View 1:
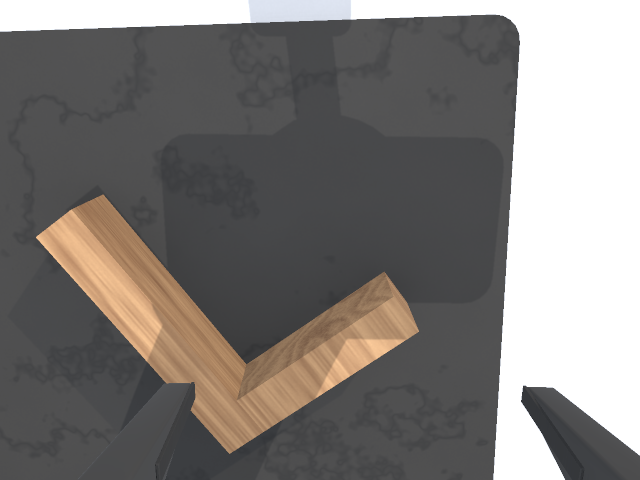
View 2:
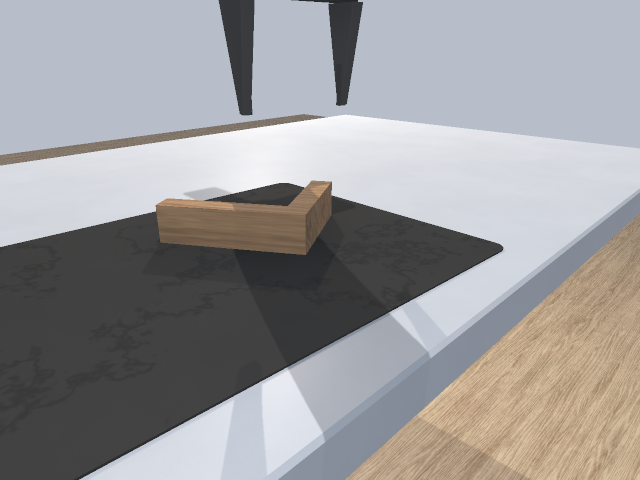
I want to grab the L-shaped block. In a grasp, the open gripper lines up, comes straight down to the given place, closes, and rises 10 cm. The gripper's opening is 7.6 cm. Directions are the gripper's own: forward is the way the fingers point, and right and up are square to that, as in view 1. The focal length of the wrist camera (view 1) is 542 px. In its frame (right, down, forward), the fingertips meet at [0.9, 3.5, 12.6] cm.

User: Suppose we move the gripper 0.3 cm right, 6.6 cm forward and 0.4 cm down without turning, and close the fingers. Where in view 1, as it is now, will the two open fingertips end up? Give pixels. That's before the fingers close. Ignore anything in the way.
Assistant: [246, 300] and [463, 302]

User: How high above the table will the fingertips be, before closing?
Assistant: 1.3 cm

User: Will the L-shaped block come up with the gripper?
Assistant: No

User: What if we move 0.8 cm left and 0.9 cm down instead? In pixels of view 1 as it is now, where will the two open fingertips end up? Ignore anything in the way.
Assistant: [163, 422] and [484, 426]

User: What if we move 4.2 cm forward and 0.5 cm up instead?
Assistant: [224, 303] and [473, 306]
